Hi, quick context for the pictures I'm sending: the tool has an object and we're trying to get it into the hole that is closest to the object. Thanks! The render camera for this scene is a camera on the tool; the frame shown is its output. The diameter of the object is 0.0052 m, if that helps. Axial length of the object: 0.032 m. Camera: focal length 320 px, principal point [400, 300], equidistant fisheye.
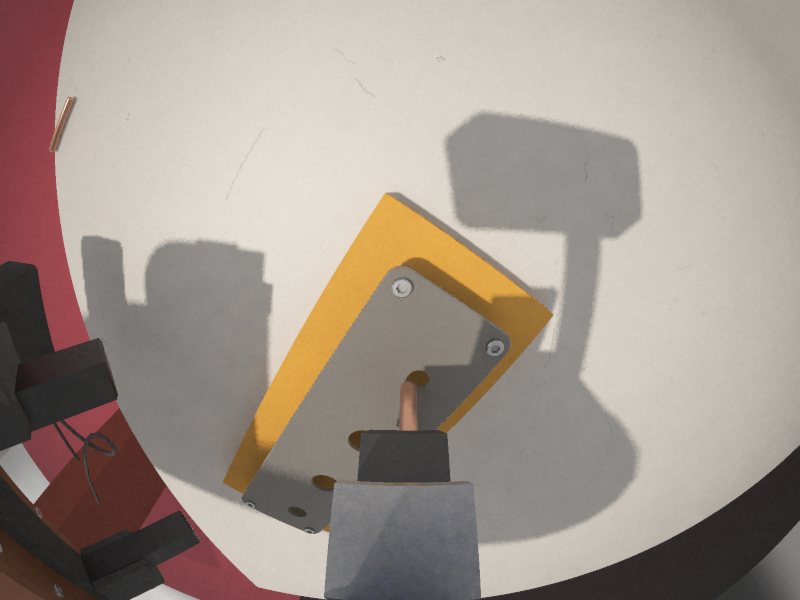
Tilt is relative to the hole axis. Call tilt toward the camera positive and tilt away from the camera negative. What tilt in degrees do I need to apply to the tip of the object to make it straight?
-21°

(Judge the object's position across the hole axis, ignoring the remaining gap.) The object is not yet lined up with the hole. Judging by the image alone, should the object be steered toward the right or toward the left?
Toward the right
